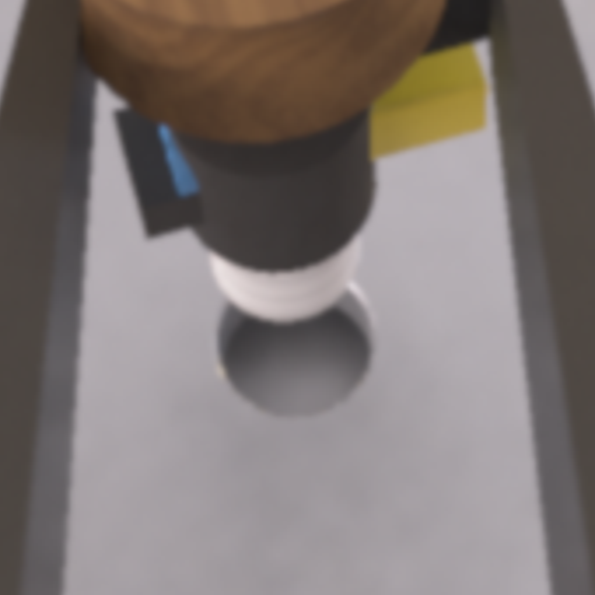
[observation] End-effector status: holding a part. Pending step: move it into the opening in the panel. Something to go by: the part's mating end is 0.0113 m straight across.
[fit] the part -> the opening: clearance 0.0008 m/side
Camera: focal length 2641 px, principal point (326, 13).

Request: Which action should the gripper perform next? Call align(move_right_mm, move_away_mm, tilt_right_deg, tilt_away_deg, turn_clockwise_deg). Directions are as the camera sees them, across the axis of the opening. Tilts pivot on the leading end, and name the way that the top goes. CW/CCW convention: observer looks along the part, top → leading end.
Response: align(0.0, -0.4, 0, 0, 0)

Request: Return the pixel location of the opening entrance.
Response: (294, 338)

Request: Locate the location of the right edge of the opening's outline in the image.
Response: (372, 329)

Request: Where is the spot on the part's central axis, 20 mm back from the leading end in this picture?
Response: (272, 140)

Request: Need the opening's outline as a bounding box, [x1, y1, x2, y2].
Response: [216, 266, 372, 413]

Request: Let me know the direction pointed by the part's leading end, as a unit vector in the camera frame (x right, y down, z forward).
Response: [0.03, 0.47, 0.88]

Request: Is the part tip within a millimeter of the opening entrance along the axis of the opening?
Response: no

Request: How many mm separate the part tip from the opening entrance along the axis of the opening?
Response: 16.8 mm

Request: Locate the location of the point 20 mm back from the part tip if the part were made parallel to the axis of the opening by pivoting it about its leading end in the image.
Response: (272, 140)
